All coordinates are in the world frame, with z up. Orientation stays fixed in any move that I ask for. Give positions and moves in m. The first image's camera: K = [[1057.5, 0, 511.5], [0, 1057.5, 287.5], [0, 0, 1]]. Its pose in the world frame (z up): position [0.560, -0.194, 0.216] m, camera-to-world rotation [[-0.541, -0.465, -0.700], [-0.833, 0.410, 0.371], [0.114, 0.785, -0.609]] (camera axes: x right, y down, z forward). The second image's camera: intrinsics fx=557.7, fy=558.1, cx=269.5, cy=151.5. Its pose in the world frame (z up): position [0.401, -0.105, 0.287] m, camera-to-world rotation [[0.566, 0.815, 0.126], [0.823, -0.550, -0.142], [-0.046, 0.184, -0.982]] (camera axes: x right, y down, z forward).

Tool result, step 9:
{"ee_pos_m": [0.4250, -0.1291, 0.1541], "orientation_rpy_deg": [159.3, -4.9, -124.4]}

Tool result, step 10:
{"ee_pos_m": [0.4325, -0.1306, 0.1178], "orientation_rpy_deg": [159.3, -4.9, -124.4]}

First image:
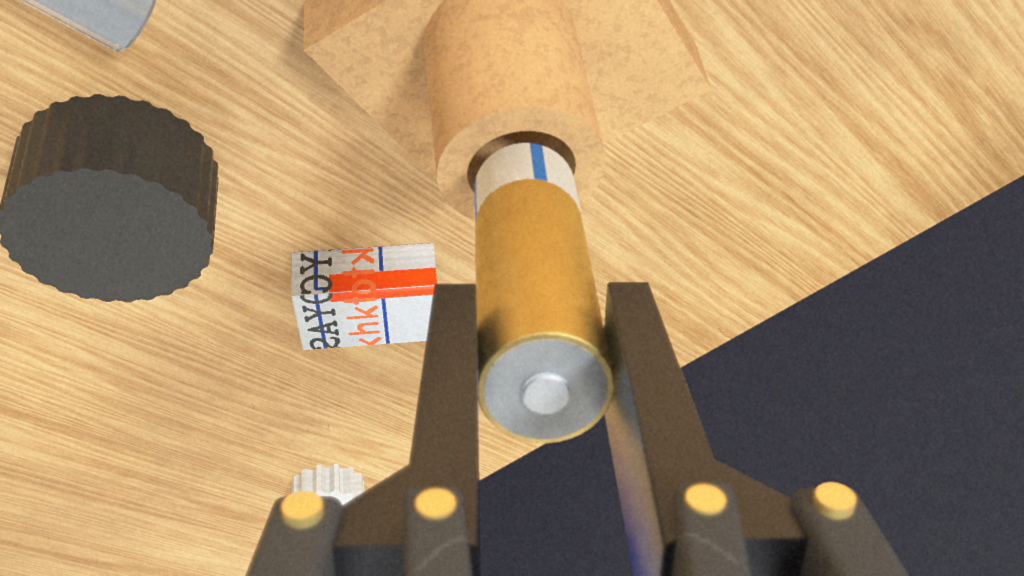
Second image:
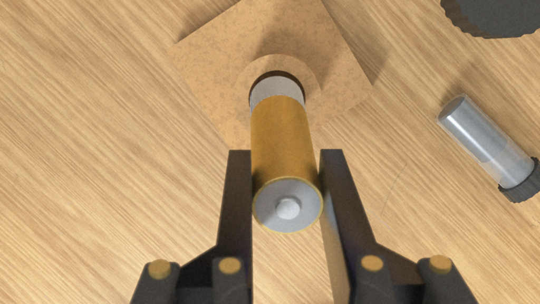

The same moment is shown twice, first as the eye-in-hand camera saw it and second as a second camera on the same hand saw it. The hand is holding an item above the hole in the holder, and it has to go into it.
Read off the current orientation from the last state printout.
[159.3, -4.9, -124.4]
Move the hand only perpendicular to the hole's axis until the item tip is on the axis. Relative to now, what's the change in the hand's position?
[0.0000, 0.0000, 0.0000]
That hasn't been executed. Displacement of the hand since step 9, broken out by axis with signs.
[0.0075, -0.0015, -0.0363]
